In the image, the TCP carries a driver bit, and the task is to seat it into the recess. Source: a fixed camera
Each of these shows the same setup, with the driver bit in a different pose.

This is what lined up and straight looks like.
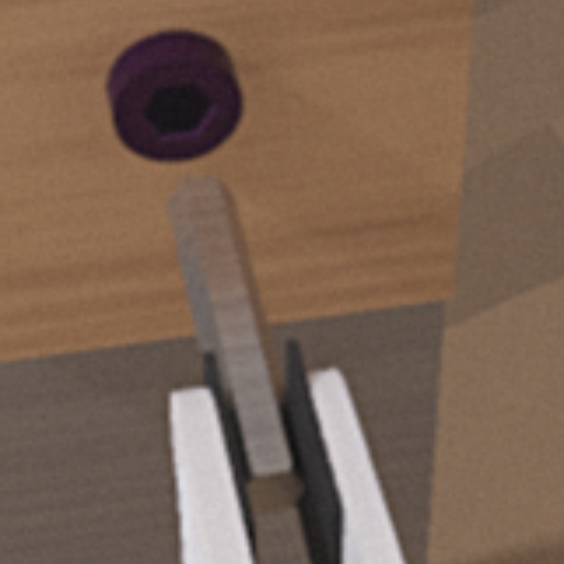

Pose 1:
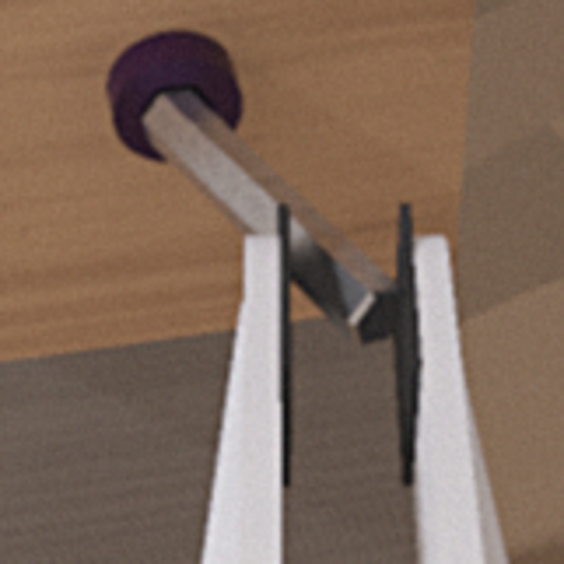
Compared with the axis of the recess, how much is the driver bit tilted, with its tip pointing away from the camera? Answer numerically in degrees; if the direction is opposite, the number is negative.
2

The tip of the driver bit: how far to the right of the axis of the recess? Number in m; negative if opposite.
-0.002

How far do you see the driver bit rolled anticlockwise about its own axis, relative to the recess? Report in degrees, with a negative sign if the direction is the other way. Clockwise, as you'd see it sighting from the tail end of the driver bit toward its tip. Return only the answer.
-16

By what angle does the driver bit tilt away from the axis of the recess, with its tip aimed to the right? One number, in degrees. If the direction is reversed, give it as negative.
-22

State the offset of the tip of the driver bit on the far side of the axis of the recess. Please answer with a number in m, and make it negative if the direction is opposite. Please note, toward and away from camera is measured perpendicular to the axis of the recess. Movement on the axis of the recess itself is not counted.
-0.001

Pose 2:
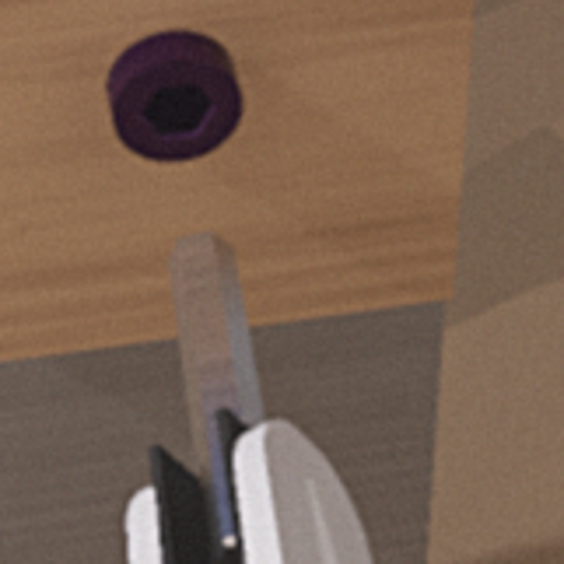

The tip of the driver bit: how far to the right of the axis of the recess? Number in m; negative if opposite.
-0.002

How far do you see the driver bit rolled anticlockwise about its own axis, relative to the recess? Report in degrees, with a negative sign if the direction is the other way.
11

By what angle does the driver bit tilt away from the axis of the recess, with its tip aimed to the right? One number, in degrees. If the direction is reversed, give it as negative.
3

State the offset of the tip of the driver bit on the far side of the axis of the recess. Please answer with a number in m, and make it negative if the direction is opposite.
0.007

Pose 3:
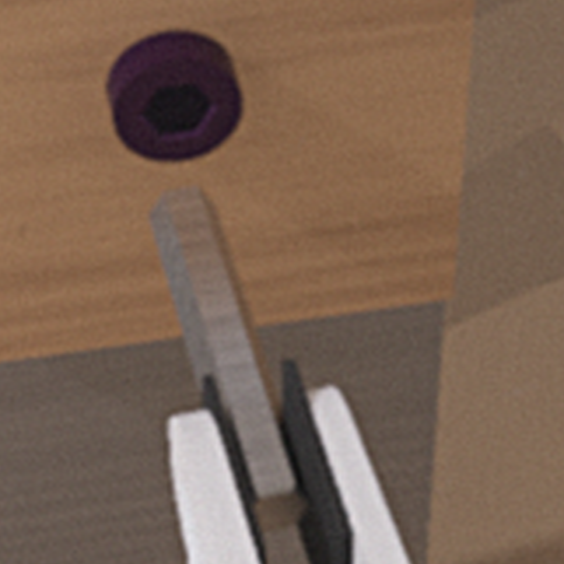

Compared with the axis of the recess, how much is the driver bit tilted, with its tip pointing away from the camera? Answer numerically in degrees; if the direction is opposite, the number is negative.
-3

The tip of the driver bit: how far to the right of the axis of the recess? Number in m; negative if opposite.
-0.003

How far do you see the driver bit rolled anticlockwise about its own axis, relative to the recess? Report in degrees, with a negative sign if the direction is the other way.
0

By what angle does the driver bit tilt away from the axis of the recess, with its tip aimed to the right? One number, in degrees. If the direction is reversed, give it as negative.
-3

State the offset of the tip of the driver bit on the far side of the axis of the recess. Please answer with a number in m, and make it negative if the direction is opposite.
0.001

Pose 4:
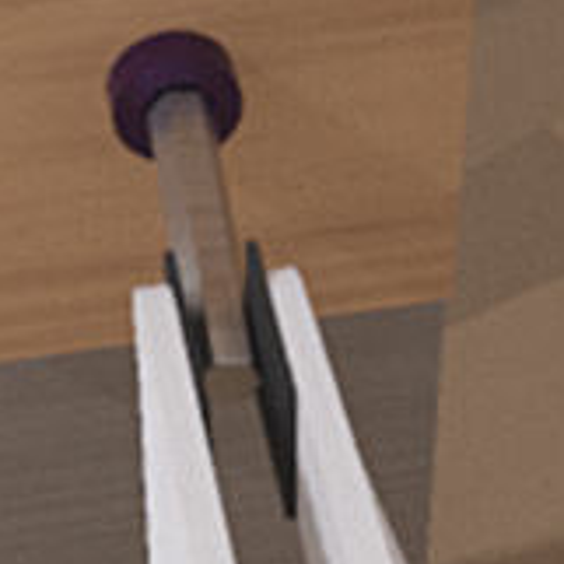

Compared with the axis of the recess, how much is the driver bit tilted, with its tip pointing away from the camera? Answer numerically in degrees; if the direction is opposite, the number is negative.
0

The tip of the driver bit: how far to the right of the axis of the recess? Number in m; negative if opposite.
0.000

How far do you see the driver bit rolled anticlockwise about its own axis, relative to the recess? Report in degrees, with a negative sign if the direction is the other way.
-8

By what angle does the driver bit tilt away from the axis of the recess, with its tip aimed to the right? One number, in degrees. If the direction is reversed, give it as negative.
2

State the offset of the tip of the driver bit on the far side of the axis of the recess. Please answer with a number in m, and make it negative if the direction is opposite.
0.000

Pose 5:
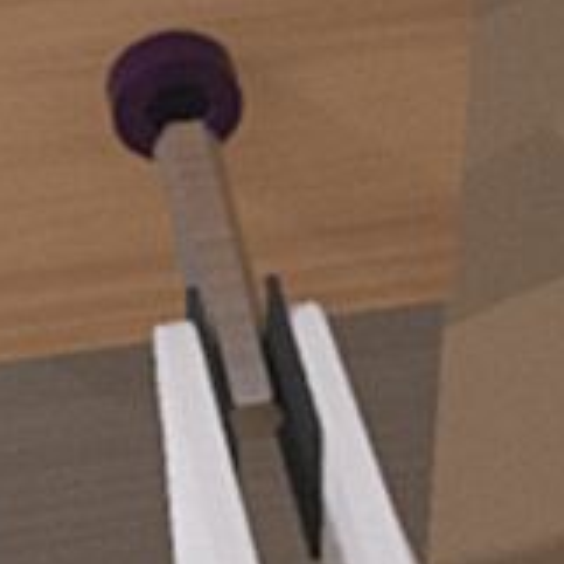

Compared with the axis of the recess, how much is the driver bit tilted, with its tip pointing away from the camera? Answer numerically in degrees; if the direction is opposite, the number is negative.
0

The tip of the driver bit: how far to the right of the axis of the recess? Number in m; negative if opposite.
0.000

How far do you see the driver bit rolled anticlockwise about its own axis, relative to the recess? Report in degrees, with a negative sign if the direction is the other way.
0

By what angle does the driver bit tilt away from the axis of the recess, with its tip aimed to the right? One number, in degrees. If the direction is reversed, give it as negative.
0

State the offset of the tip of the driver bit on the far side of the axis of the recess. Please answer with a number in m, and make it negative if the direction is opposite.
0.000

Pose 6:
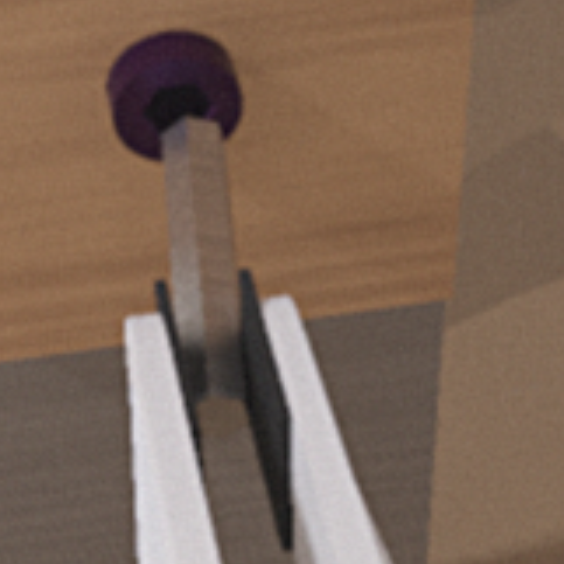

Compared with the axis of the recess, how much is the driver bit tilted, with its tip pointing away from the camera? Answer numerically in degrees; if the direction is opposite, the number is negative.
1

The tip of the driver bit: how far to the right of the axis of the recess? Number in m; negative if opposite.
0.001

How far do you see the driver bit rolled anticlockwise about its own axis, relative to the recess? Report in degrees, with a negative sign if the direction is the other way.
-18

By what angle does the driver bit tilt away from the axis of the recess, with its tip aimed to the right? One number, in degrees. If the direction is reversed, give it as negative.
6

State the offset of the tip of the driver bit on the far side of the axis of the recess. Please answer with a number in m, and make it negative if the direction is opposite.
0.001
